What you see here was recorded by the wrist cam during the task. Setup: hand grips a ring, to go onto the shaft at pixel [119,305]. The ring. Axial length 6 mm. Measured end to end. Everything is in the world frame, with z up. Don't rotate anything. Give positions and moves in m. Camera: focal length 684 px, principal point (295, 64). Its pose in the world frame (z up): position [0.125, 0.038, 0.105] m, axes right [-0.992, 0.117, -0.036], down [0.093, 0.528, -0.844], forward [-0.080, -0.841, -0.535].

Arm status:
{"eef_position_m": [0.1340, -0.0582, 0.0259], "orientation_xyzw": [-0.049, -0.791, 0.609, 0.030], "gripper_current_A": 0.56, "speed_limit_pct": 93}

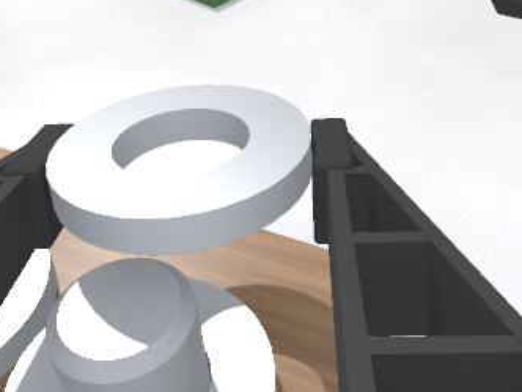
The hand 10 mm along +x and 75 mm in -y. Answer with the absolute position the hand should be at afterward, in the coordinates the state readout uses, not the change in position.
[0.1440, -0.1332, 0.0259]

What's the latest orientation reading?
[-0.049, -0.791, 0.609, 0.030]

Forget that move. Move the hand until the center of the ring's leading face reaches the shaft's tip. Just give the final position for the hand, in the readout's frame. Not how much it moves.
[0.1433, -0.0370, 0.0217]
